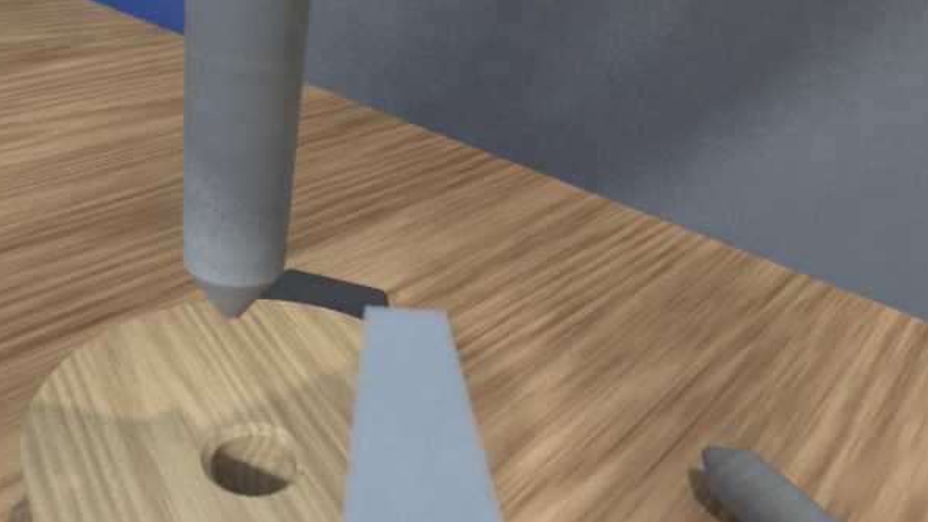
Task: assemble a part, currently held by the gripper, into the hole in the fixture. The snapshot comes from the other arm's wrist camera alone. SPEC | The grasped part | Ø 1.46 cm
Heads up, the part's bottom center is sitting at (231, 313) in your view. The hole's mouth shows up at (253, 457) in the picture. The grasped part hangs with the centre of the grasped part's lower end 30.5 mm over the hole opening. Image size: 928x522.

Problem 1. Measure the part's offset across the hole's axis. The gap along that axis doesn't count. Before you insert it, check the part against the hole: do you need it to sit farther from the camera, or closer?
Farther
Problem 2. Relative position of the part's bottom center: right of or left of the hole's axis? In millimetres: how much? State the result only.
left, 4.2 mm
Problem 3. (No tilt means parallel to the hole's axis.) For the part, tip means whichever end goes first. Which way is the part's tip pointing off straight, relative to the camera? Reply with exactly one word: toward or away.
toward
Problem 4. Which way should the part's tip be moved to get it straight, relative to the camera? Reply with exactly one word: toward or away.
away
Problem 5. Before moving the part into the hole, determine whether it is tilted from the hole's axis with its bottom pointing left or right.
left
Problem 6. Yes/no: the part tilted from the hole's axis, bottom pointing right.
no
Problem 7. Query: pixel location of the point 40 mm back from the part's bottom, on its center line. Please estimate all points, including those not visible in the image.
(246, 27)
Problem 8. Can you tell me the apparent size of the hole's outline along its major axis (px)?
88 px
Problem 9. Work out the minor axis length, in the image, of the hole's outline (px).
61 px
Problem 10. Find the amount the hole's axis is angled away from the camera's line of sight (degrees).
46°
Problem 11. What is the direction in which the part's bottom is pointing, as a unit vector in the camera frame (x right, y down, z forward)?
[-0.12, 0.81, 0.58]
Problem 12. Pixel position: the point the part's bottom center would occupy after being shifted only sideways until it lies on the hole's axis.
(259, 311)
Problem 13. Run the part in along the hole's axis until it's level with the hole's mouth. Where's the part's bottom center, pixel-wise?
(229, 460)
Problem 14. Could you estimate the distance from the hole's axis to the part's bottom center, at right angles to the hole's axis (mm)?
4.2 mm
